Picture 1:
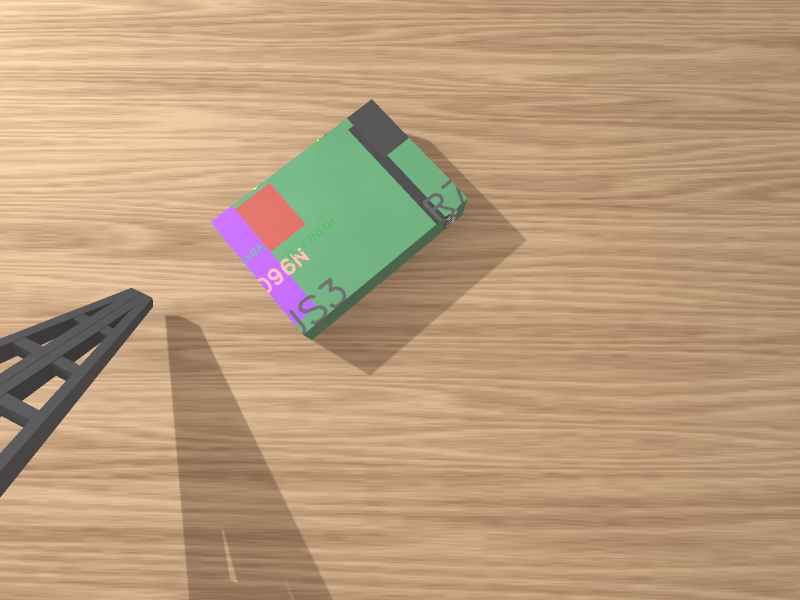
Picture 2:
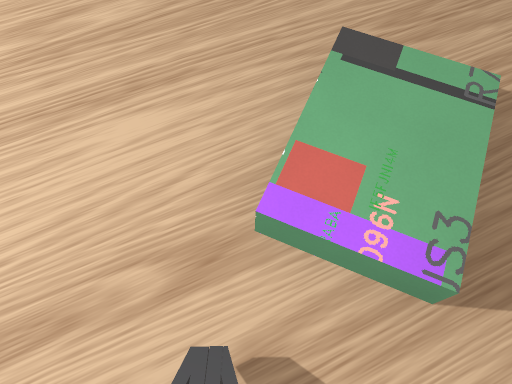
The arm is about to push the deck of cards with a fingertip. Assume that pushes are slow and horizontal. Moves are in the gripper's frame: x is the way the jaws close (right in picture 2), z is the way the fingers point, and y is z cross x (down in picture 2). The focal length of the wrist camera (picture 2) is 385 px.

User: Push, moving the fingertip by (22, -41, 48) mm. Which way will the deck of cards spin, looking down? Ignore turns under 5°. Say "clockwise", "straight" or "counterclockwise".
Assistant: clockwise

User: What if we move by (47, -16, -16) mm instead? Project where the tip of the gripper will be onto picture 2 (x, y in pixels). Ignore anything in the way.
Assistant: (422, 350)

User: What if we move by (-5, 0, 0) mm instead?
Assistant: (191, 354)
